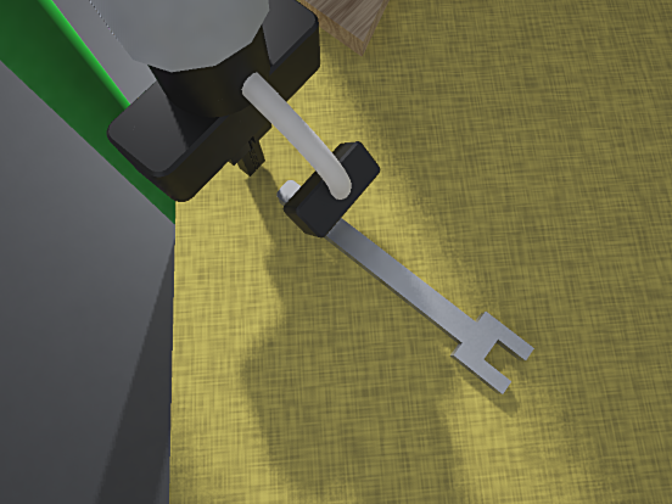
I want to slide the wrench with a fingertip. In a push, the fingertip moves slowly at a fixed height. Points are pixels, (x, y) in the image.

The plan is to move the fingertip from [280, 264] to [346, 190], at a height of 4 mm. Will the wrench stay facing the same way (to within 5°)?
No.
